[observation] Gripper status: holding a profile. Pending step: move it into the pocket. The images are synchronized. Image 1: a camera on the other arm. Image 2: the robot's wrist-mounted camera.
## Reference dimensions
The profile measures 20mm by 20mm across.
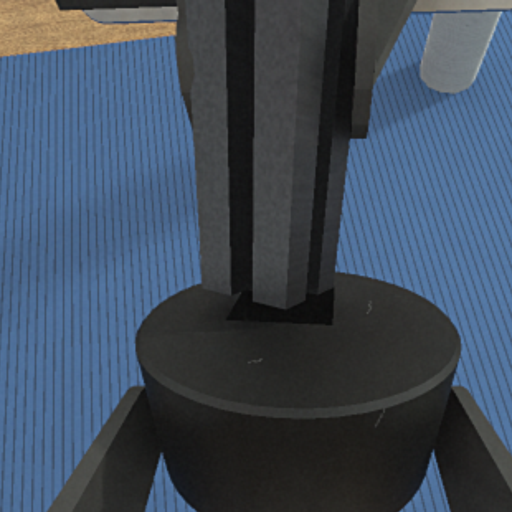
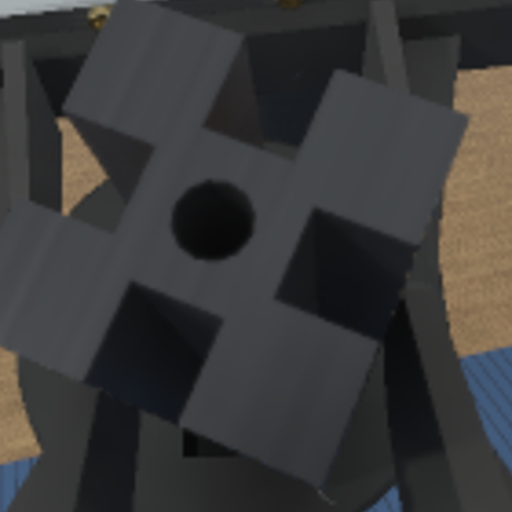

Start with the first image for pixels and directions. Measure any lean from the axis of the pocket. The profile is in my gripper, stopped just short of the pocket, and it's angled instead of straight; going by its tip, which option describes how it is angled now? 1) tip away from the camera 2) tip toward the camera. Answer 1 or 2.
2
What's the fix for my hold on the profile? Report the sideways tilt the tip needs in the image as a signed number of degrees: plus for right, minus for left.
3.4°
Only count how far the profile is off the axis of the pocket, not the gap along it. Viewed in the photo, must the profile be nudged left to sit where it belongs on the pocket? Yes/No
No
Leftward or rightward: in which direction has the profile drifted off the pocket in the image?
Leftward
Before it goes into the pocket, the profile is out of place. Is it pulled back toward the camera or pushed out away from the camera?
Pushed out
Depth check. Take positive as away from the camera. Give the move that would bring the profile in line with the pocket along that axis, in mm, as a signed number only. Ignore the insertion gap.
-2.3
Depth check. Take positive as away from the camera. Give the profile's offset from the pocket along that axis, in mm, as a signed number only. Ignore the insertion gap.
+2.3
